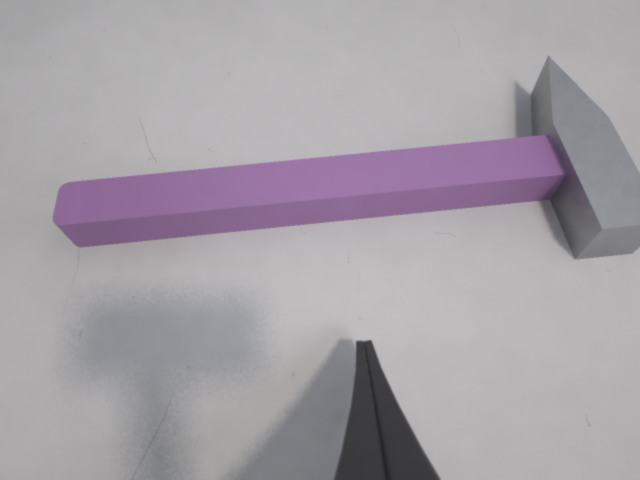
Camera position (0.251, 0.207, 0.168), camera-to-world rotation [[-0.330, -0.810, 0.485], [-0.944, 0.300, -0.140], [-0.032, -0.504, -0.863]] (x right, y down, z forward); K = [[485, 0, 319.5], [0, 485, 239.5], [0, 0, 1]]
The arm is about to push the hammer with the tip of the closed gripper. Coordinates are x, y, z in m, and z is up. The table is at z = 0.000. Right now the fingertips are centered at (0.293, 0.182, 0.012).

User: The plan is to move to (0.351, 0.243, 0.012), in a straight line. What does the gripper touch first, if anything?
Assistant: Nothing
